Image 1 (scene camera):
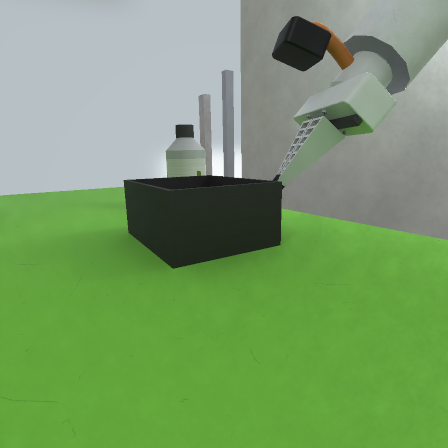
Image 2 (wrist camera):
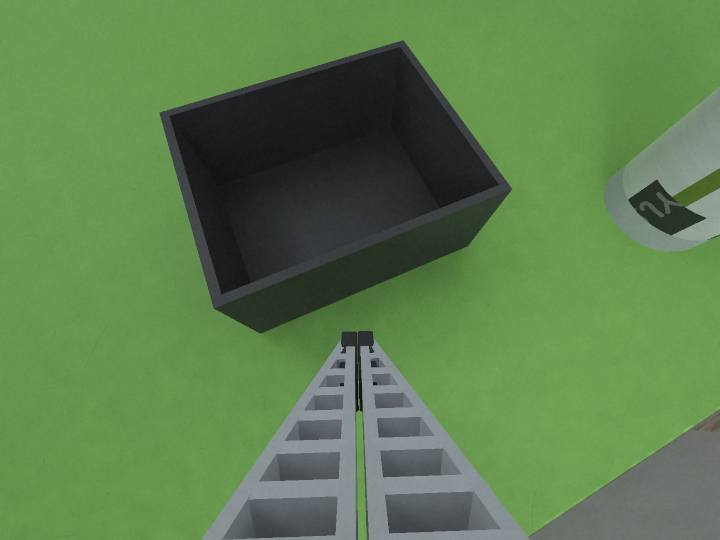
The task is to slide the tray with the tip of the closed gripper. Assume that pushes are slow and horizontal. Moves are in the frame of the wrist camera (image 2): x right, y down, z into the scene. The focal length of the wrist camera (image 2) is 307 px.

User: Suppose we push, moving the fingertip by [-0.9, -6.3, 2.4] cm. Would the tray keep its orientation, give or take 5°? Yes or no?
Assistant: Yes
